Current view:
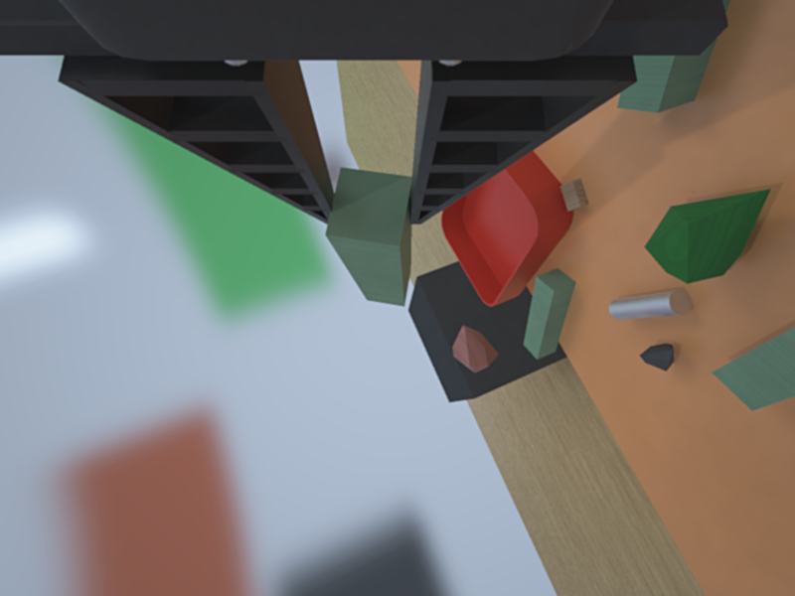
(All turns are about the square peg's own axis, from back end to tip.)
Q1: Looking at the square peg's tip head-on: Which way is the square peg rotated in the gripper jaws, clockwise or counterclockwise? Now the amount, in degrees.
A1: Counterclockwise, 10°

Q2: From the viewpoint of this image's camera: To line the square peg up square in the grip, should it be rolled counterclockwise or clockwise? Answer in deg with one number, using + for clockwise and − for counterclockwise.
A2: -10
